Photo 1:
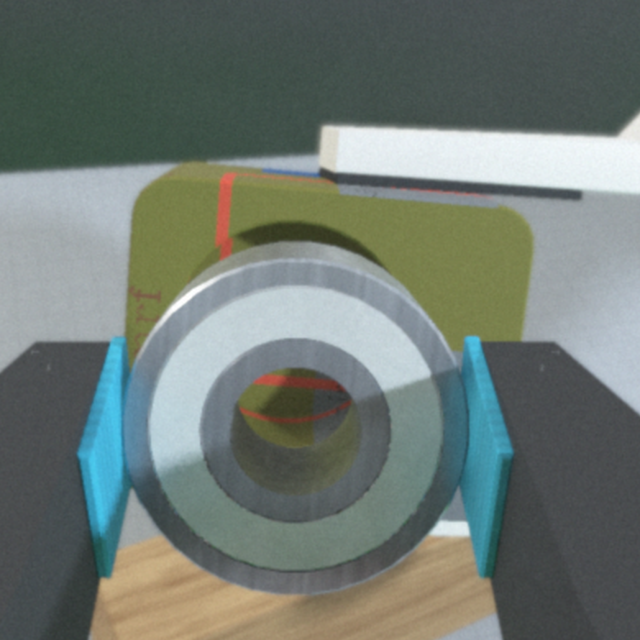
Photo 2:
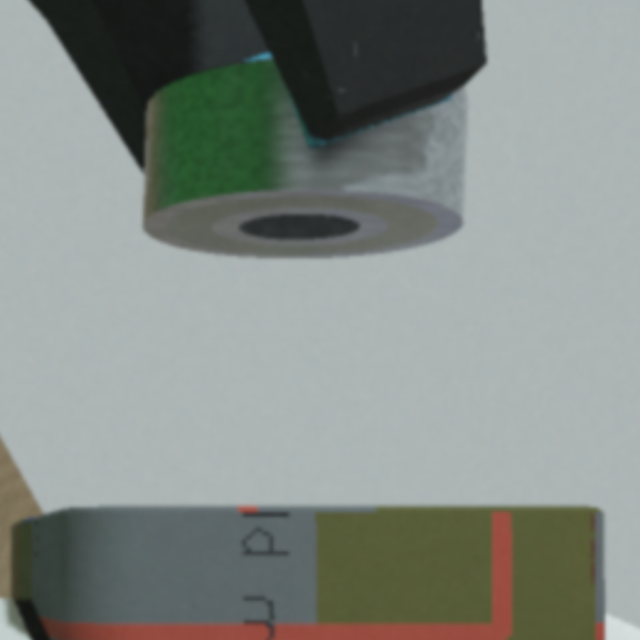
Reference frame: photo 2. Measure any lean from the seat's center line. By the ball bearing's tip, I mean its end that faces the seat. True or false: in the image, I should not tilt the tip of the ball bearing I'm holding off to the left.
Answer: True
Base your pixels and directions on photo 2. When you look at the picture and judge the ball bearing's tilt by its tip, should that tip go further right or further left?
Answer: The tip should go further right.
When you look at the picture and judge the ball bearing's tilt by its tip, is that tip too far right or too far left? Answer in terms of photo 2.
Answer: The tip is too far left.
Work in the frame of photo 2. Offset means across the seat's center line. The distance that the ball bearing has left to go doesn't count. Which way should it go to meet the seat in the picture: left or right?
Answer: Left
